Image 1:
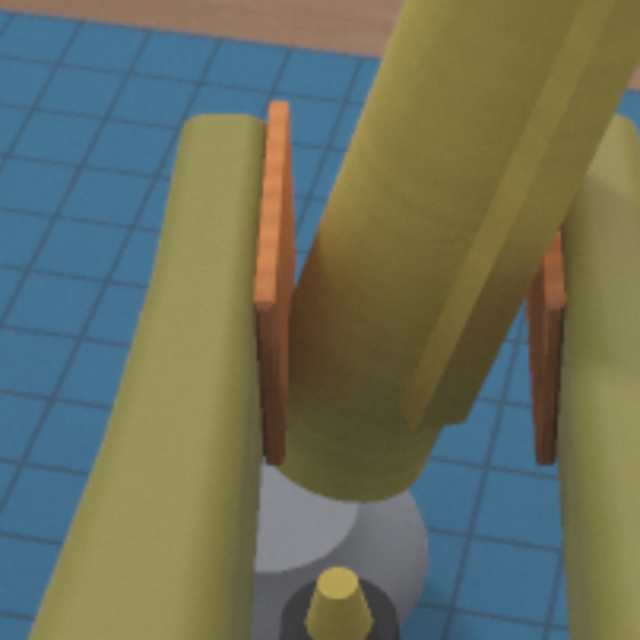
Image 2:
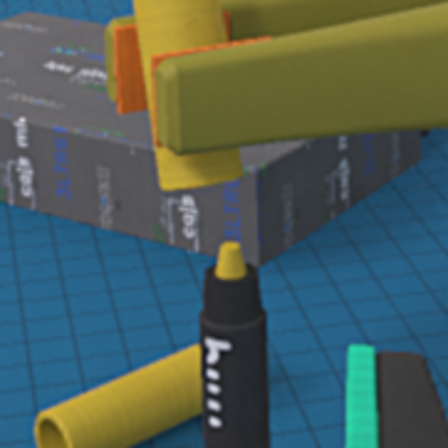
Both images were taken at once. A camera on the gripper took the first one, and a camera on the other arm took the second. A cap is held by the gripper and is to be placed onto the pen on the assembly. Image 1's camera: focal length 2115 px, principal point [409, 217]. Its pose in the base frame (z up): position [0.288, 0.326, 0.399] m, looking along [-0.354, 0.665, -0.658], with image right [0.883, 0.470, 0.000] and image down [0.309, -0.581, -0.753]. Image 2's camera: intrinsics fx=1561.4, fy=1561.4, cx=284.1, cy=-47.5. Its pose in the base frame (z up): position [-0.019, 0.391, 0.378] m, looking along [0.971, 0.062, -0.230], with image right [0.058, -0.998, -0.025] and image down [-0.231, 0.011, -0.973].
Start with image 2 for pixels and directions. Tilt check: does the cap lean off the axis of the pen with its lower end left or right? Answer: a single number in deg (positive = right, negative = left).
6
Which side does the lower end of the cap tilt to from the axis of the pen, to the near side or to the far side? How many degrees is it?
Near side, 16°
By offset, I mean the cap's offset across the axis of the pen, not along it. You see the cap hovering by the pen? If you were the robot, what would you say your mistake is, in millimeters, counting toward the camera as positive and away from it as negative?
+1 mm
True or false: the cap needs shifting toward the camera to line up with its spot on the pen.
False
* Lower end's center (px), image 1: [338, 432]
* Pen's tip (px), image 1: [337, 583]
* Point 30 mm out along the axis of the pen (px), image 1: [328, 309]
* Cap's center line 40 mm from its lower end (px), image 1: [510, 31]
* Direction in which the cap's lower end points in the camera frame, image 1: [-0.30, 0.72, 0.63]
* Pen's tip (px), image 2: [230, 246]
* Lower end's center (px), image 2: [202, 183]
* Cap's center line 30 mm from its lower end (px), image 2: [176, 9]
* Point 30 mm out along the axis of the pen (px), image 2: [224, 81]
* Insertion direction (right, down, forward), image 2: [0.03, 0.97, 0.23]
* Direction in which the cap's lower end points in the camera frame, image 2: [0.15, 0.99, -0.05]
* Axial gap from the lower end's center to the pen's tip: 12 mm
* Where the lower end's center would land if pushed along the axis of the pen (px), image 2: [205, 250]
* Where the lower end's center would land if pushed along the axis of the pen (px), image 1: [341, 538]
